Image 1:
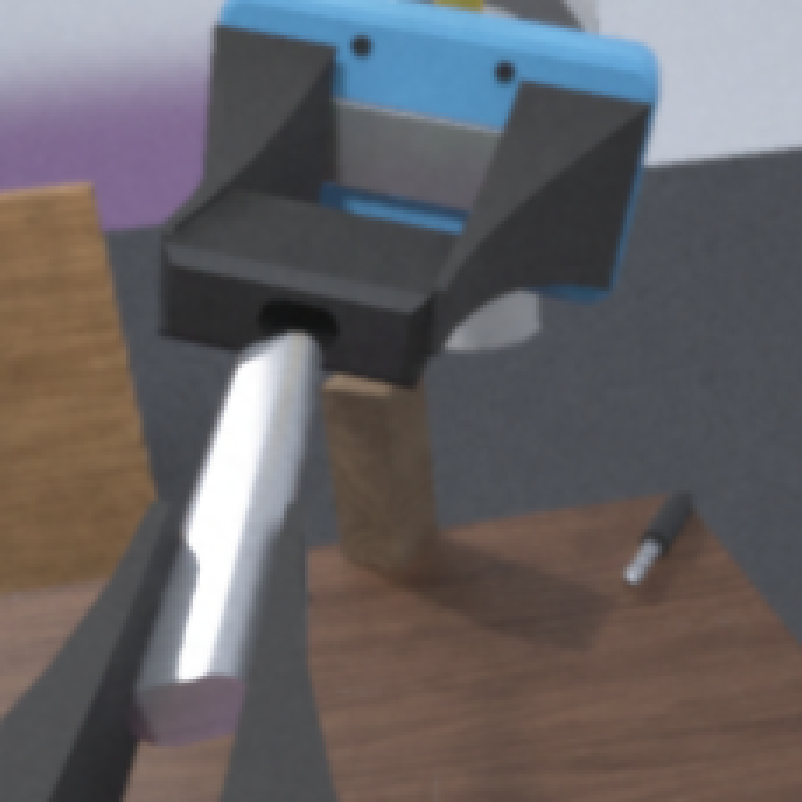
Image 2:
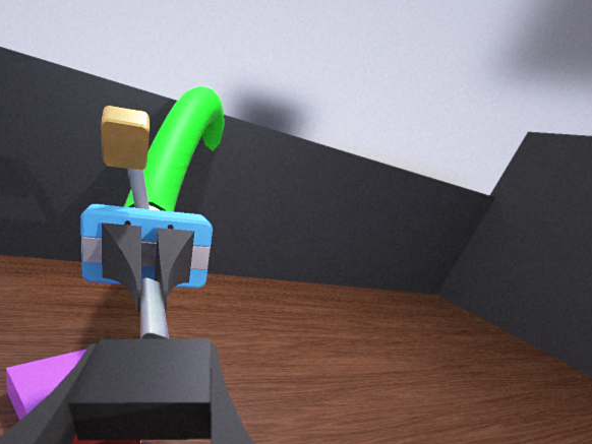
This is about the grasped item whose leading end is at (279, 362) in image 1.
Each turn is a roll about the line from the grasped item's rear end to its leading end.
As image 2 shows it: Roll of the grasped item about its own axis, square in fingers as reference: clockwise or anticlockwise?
Clockwise
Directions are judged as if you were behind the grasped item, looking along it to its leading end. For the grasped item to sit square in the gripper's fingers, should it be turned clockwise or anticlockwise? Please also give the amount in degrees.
19° clockwise
